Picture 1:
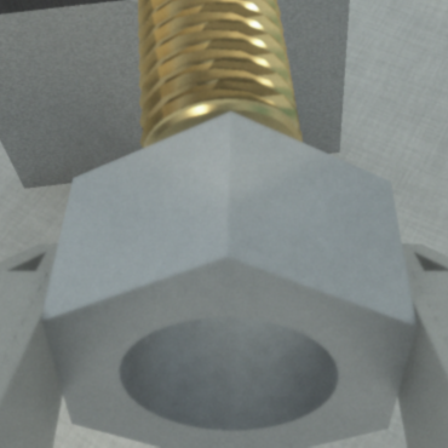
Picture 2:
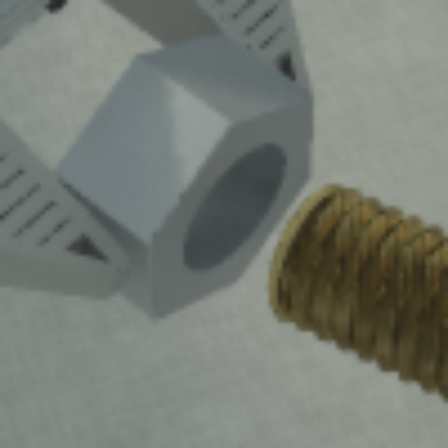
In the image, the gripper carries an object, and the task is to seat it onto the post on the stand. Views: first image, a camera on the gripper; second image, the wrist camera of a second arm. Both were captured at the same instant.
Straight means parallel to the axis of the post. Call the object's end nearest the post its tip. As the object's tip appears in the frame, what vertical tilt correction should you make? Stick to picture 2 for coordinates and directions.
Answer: Tip tilted up

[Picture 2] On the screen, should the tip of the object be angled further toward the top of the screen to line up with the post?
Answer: Yes

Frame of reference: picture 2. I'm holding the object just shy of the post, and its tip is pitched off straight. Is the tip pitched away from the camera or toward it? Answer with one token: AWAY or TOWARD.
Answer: AWAY

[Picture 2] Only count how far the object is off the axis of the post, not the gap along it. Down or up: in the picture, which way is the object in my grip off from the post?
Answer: up

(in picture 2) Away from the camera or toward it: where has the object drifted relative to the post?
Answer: Toward it

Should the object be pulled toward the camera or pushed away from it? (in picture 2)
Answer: pushed
